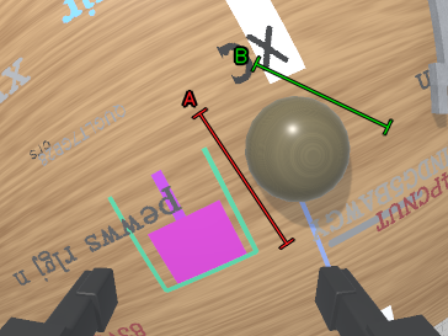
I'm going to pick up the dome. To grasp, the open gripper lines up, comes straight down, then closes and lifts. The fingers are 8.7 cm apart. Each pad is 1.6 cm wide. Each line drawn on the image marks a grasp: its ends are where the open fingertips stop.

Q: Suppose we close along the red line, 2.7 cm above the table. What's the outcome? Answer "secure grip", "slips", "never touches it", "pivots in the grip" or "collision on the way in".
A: never touches it
